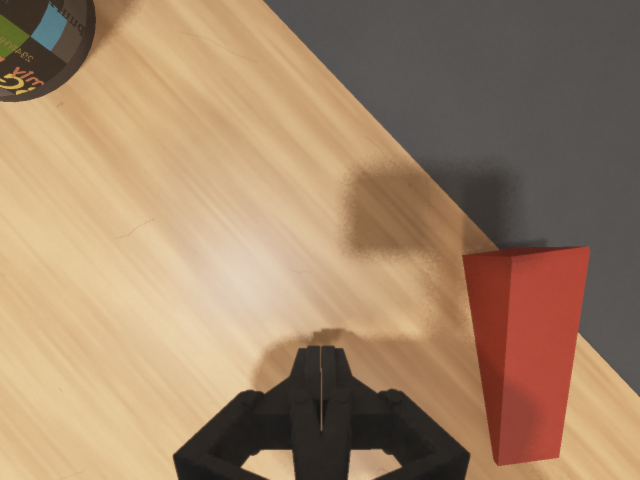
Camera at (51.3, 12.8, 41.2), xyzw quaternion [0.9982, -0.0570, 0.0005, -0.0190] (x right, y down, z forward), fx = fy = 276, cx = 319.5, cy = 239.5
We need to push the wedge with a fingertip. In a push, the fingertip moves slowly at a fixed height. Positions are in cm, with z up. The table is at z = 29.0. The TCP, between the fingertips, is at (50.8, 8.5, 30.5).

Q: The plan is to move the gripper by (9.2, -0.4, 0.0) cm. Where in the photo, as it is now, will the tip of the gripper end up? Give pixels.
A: (561, 346)

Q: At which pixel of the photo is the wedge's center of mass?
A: (520, 331)

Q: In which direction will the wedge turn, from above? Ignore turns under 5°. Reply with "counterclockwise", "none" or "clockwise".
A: counterclockwise

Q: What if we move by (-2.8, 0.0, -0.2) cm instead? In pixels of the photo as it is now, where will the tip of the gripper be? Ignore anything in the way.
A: (248, 369)

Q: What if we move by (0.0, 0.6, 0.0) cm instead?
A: (319, 348)

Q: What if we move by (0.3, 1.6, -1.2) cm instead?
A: (324, 313)
